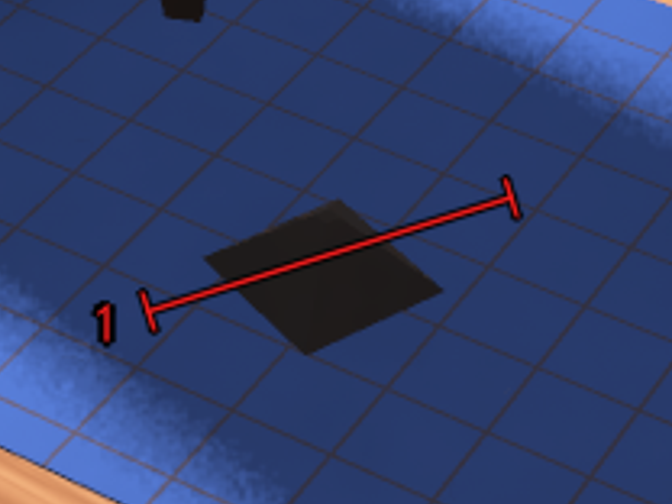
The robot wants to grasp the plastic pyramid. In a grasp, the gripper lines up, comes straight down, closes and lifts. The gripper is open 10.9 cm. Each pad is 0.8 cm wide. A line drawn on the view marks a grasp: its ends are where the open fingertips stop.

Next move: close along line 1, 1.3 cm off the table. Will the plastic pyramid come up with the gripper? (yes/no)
no
